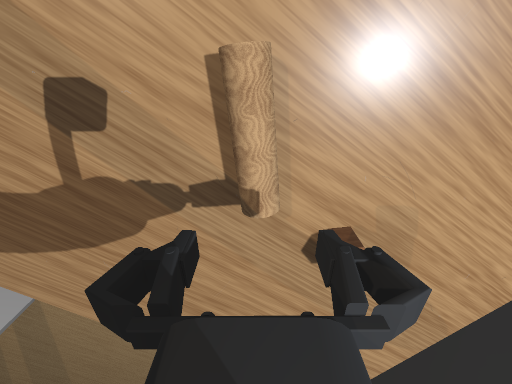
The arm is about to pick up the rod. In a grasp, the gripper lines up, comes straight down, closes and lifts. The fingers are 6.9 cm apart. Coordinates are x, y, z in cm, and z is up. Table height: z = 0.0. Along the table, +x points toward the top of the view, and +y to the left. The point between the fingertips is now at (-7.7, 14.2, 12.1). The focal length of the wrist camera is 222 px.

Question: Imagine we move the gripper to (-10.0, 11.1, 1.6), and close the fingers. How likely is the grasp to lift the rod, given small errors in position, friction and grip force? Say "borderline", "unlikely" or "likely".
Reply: unlikely

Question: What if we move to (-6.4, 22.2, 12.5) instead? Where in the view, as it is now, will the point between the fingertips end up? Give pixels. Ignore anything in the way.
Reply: (109, 229)

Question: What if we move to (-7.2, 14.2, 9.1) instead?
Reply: (257, 208)
